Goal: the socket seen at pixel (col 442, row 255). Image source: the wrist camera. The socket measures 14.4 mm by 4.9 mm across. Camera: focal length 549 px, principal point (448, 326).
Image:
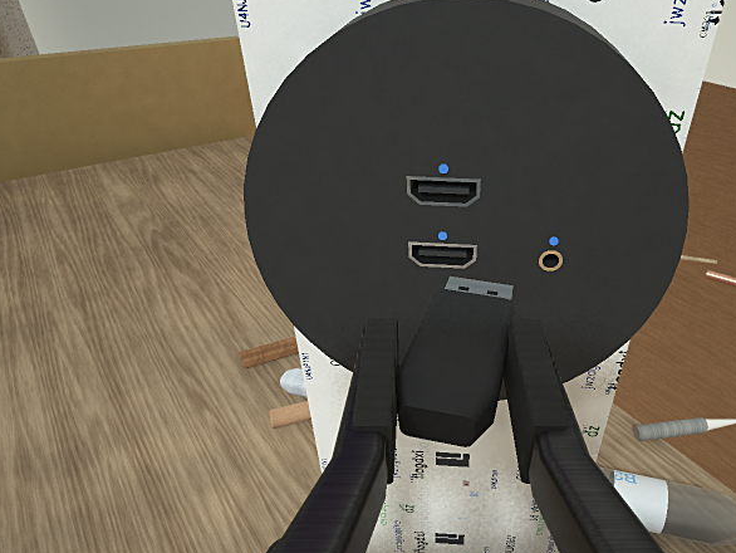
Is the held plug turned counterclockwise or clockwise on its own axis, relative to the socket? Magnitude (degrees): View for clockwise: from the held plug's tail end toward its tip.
clockwise, 1°
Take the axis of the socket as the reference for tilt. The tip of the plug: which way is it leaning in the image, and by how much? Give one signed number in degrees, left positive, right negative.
-9°
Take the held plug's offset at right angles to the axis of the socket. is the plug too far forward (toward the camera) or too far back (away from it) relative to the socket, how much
too far back, 0.9 mm
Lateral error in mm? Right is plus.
9.3 mm
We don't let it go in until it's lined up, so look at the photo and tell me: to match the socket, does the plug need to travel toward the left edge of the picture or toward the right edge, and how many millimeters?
Toward the left edge, 9.3 mm
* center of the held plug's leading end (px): (480, 288)
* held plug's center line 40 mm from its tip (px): (438, 419)
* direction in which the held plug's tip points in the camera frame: [0.22, -0.58, 0.78]
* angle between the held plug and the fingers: 15°
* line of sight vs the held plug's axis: 34°
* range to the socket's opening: 13.0 cm
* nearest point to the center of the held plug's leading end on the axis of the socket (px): (438, 281)
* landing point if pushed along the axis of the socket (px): (481, 262)
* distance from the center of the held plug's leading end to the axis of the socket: 9.4 mm
